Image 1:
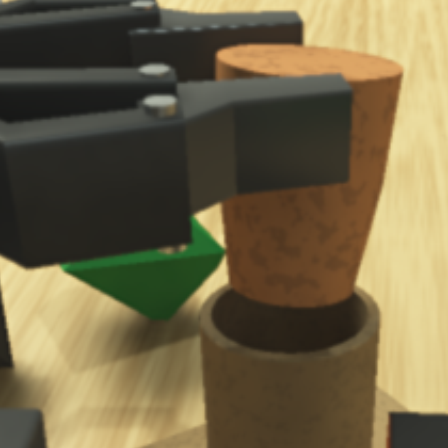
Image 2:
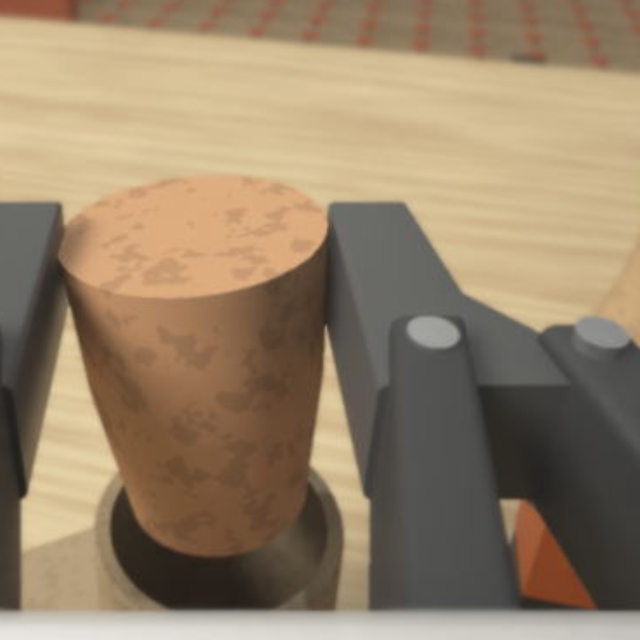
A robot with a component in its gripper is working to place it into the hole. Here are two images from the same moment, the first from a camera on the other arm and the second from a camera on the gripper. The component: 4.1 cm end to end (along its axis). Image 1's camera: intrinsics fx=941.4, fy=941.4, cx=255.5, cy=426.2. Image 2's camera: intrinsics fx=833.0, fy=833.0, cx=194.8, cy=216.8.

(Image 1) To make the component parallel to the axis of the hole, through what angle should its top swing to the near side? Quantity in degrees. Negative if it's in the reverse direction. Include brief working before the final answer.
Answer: Bottom at (291, 281)
30 mm back along its center line: (304, 126)
If it were straight, that would be at (291, 131)
The difference has a component of 6.1 px to the far side
At about 1.92 px/mm, that's 6.1 / 1.92 = 3.2 mm
Its top leans asin(3.2 / 30) = 6° that way, so its bottom points to the near side
So: 6
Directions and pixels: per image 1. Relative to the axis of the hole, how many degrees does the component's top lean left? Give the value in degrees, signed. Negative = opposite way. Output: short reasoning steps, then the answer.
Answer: Bottom at (291, 281)
30 mm back along its center line: (304, 126)
If it were straight, that would be at (291, 131)
The difference has a component of 13.2 px right
At about 5.58 px/mm, that's 13.2 / 5.58 = 2.4 mm
Its top leans asin(2.4 / 30) = 5° that way, so its bottom points left
So: -5
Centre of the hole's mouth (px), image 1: (289, 311)
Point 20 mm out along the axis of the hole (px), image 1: (289, 218)
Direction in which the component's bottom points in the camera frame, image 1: [-0.06, 0.86, 0.51]
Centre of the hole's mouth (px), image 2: (218, 519)
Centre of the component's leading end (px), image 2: (218, 486)
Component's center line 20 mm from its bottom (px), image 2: (206, 371)
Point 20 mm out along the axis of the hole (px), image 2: (220, 419)
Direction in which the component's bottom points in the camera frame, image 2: [0.09, 0.90, 0.43]
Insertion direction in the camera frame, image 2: [0.00, 0.86, 0.51]
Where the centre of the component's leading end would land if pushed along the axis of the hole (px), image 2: (217, 518)
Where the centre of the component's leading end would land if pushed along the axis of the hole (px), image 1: (291, 311)
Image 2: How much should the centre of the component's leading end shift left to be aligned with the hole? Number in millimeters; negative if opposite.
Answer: -0.1
